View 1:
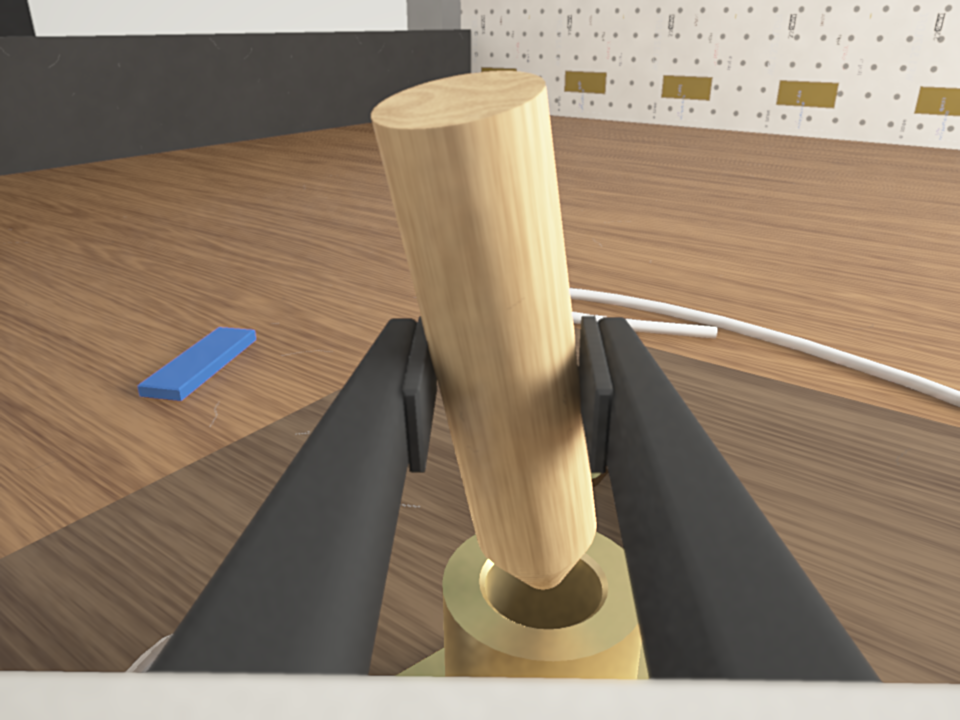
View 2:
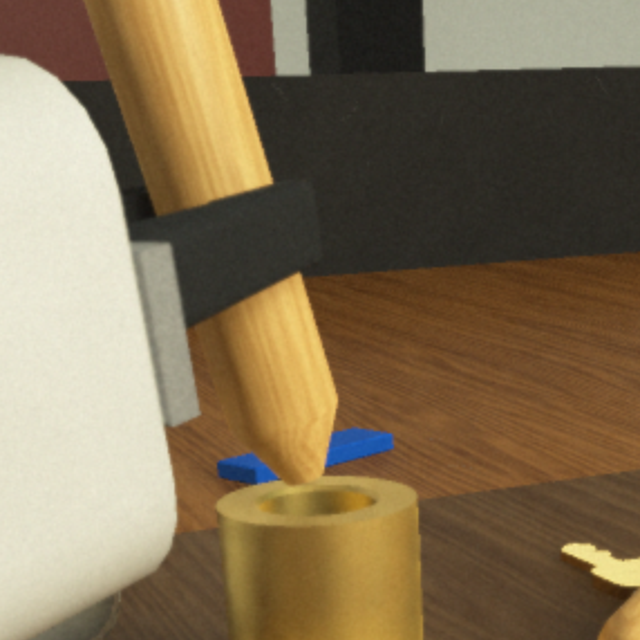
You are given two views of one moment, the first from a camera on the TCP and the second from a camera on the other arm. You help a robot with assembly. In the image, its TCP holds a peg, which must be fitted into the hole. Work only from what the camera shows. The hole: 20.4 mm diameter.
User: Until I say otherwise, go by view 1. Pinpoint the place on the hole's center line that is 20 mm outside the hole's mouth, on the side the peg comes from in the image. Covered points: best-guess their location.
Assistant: (547, 484)
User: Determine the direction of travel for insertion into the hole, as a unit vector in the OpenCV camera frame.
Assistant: [0.00, 0.91, 0.42]
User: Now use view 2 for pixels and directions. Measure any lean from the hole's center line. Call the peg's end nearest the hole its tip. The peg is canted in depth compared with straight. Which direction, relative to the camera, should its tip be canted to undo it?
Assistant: Toward the camera
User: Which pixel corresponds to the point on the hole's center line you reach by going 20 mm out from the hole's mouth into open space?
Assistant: (308, 382)
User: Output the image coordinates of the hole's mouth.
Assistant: (317, 499)
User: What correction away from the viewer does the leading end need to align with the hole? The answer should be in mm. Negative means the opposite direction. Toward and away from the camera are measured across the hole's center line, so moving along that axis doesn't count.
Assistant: +2
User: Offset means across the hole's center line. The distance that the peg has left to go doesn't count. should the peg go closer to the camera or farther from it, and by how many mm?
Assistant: farther from the camera, 2 mm
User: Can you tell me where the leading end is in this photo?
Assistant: (304, 478)
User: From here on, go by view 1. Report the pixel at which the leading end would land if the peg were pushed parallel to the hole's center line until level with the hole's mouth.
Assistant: (543, 593)
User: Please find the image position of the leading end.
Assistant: (544, 572)
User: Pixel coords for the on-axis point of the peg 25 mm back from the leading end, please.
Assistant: (524, 463)
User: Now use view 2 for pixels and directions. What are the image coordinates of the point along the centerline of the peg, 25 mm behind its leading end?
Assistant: (258, 334)
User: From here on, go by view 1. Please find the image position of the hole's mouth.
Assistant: (543, 581)
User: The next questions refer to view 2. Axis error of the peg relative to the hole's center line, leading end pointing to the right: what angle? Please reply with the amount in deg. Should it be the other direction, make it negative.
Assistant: +13
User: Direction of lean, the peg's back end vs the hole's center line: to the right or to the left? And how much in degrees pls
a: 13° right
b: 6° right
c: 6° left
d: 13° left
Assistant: d
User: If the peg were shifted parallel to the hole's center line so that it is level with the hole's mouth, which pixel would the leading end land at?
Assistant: (306, 503)
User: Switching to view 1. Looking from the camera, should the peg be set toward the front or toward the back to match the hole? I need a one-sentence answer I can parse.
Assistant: It should be set toward the back.
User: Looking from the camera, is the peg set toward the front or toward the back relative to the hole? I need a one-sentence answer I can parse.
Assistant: It is set toward the front.
